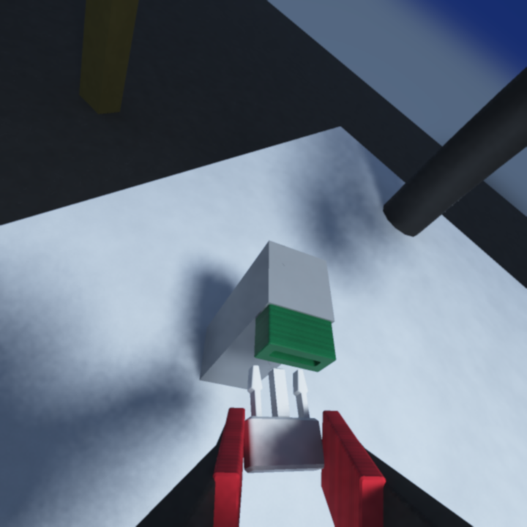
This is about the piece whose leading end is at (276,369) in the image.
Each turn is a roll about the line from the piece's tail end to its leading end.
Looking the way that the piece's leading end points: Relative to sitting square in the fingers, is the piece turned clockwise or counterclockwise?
clockwise

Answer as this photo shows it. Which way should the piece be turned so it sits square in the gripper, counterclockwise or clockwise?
counterclockwise

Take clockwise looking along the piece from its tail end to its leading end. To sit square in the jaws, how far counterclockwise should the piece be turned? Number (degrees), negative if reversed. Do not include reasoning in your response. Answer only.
22.0

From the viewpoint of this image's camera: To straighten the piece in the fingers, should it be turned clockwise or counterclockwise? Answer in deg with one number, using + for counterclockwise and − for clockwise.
22.0
